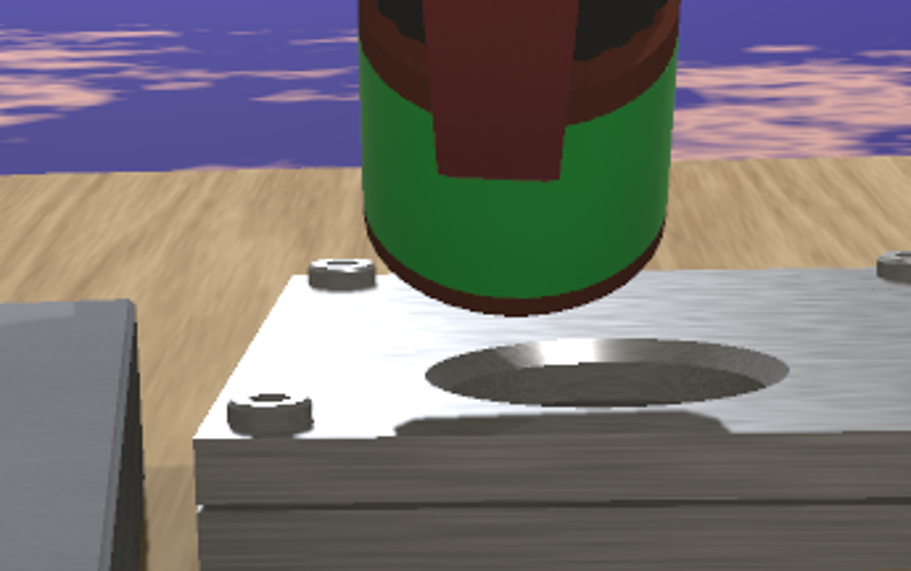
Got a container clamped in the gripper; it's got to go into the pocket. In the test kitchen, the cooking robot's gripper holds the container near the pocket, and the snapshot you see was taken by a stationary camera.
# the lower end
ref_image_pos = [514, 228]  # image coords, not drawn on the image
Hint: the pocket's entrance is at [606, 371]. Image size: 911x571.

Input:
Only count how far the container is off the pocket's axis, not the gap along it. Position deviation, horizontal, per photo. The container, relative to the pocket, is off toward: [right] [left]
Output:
Left
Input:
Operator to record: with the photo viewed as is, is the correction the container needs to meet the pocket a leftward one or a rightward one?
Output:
Rightward
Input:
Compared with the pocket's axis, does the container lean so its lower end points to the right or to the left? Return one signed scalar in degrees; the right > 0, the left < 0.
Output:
-2
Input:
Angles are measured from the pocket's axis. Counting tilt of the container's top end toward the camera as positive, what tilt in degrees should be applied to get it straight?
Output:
-34°
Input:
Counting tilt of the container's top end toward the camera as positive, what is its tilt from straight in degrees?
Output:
34°
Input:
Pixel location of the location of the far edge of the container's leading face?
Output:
[517, 145]
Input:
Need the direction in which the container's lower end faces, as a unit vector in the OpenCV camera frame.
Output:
[-0.01, 0.63, 0.77]
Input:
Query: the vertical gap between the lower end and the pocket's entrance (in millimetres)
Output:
12.3
